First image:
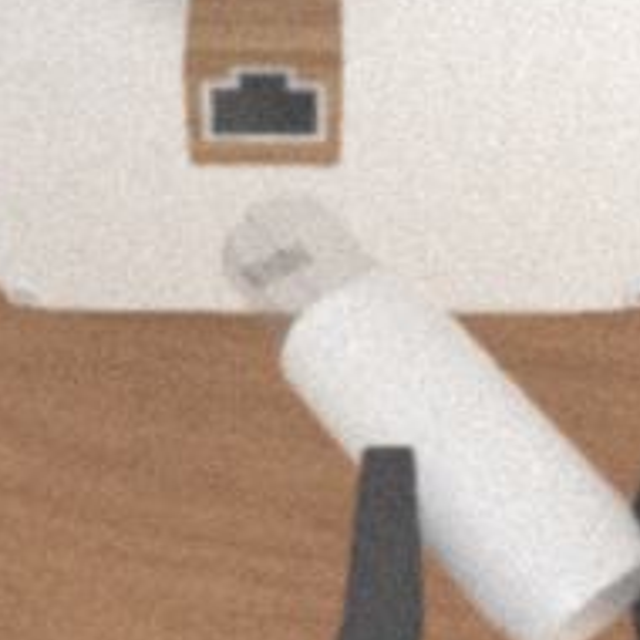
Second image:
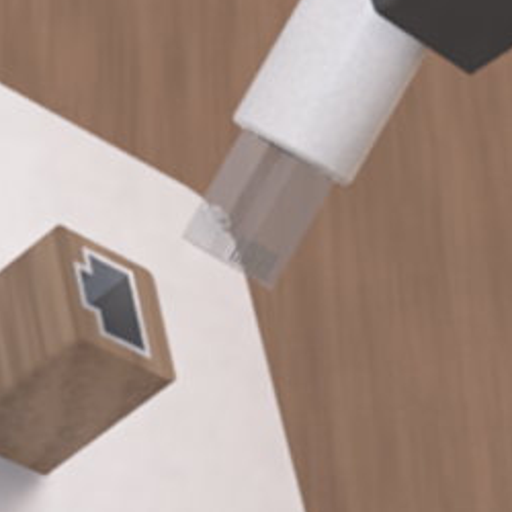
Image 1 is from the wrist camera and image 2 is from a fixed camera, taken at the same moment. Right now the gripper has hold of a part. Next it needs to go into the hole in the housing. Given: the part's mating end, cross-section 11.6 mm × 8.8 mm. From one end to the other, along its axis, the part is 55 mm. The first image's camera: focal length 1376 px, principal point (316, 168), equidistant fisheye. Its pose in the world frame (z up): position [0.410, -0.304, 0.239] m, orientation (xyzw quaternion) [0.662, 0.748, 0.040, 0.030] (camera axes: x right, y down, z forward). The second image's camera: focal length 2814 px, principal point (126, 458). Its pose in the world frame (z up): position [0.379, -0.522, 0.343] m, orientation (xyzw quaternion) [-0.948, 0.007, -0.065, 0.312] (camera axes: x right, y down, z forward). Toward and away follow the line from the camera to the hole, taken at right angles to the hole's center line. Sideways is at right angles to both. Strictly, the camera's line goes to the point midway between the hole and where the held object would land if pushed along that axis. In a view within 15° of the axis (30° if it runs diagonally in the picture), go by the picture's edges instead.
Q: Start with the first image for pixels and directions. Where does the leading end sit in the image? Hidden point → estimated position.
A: (266, 232)
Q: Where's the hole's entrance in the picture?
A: (263, 112)
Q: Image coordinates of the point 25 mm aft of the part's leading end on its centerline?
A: (403, 388)
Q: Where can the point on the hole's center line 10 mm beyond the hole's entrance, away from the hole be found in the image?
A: (261, 174)
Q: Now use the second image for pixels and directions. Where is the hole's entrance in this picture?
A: (116, 302)
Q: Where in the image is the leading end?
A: (225, 263)
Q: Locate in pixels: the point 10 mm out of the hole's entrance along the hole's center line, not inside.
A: (175, 257)
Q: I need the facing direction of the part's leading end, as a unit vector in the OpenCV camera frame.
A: [-0.50, 0.86, 0.09]
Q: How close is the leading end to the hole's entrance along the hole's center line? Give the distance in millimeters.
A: 12 mm
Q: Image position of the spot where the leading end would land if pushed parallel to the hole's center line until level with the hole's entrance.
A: (153, 318)
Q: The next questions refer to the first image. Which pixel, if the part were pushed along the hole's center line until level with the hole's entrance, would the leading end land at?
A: (269, 154)
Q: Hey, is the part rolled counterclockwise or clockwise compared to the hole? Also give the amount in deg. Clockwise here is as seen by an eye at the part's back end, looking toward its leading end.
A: 0°
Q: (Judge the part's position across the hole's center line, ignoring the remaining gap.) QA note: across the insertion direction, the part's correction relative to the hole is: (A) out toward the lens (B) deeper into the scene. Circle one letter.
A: A
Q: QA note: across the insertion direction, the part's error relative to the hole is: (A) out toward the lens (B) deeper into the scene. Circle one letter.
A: B
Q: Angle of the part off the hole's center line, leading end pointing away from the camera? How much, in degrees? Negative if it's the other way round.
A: 0
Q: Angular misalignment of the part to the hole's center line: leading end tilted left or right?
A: left
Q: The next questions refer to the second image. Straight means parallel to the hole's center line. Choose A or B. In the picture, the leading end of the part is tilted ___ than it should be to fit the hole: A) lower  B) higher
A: A
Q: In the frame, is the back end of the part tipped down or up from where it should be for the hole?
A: up
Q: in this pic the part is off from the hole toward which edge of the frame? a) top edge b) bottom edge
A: b
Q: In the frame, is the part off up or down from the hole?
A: down
